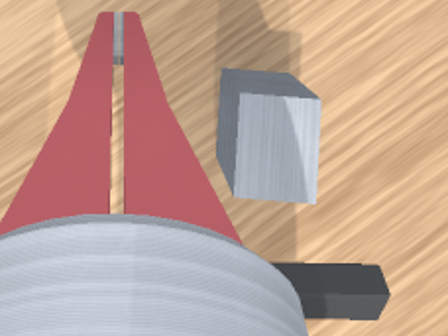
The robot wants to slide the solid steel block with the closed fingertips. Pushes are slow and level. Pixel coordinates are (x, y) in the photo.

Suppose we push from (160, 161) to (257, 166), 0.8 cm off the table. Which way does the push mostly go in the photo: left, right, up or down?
right

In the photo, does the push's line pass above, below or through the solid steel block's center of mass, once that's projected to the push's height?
Below it

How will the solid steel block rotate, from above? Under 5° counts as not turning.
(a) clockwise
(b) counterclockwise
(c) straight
b
